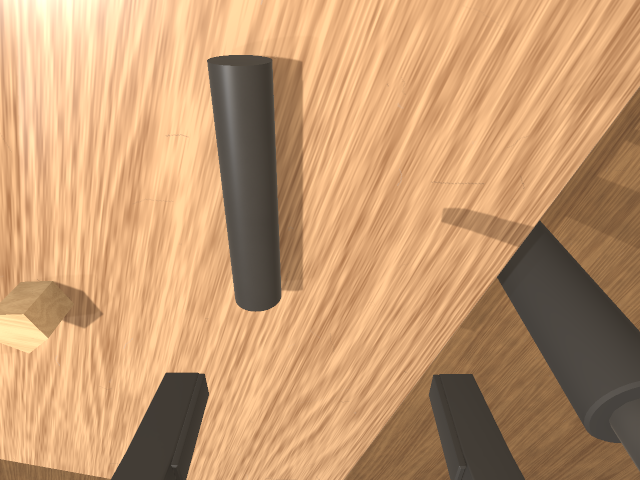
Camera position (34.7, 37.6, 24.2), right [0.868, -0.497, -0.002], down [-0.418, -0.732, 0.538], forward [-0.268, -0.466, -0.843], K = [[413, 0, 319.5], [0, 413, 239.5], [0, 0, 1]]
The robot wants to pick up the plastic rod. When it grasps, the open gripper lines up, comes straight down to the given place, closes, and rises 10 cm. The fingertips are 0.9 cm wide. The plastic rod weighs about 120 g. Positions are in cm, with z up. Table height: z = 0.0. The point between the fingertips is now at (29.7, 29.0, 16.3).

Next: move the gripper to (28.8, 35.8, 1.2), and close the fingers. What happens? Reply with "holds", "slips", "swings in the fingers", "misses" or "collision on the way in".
holds

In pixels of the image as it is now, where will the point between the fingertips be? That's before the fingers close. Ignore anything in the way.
(240, 78)

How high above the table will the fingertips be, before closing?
1.2 cm

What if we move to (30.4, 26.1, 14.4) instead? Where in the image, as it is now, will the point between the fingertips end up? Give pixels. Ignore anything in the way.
(374, 379)

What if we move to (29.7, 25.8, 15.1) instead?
(363, 406)

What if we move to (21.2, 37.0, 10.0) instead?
(25, 201)
